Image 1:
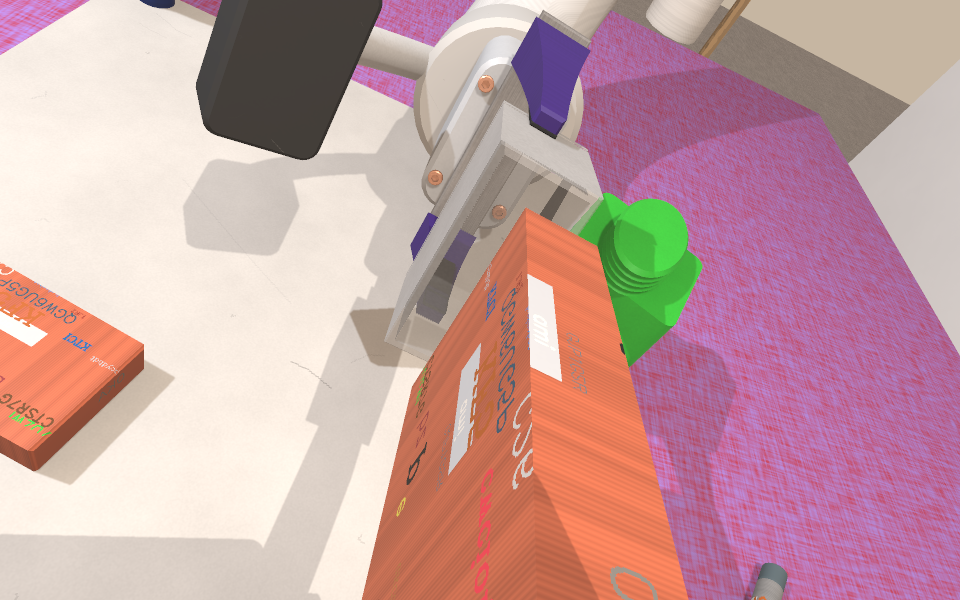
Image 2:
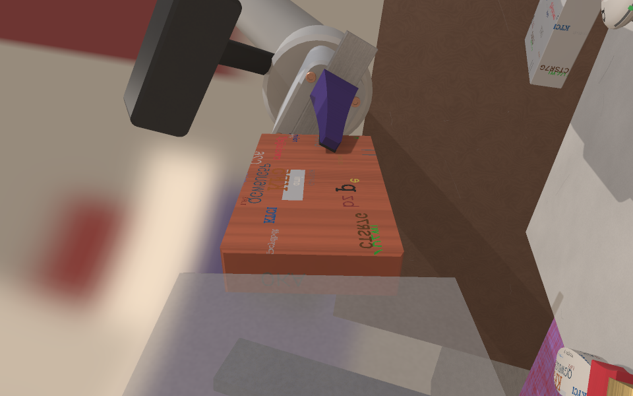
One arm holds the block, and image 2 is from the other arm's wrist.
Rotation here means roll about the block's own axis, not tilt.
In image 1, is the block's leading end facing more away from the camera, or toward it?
away

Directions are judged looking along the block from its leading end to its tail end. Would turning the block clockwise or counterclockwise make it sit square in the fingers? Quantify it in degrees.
27.6° clockwise

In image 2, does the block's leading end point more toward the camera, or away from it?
toward

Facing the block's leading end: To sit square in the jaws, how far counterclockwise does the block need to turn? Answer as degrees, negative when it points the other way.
-27.6
